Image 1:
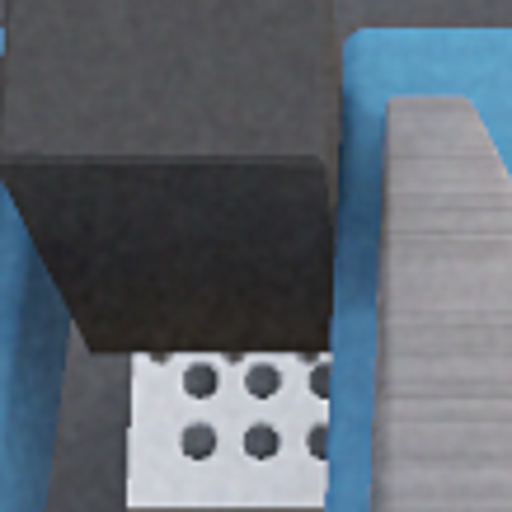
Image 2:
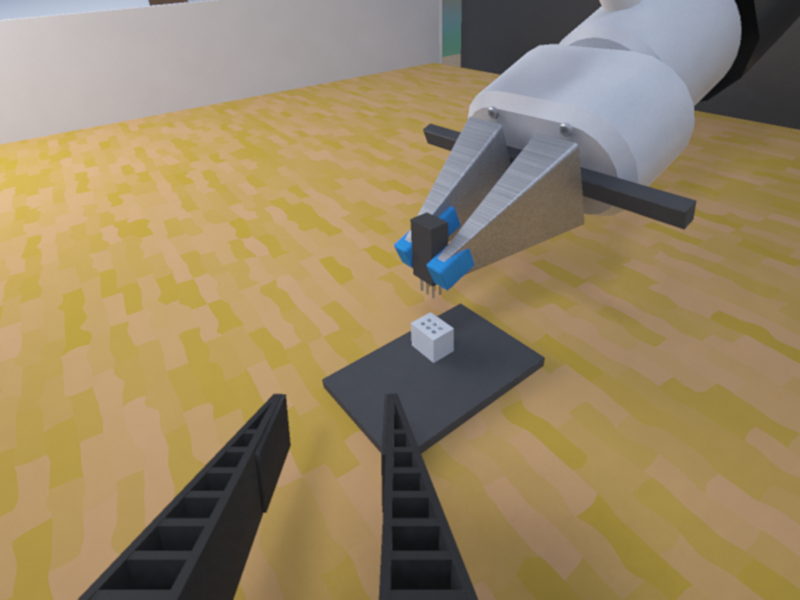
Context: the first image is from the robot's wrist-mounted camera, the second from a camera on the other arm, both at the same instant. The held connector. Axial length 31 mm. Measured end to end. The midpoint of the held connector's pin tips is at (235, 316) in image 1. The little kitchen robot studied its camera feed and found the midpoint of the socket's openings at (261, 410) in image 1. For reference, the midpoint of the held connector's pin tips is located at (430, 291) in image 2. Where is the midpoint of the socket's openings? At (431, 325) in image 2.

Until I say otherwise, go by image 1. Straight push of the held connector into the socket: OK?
Yes. It's lined up and straight, so slide it straight in.
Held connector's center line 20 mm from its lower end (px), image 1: (194, 169)
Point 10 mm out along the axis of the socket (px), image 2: (431, 306)
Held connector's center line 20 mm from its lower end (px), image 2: (429, 247)
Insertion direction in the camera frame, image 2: [0.06, 0.80, 0.59]
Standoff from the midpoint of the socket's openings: 17.4 mm
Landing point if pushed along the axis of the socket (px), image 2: (431, 325)
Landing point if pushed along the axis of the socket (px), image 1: (262, 408)

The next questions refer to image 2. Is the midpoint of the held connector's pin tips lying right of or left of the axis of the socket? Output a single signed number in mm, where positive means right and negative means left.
-0.1
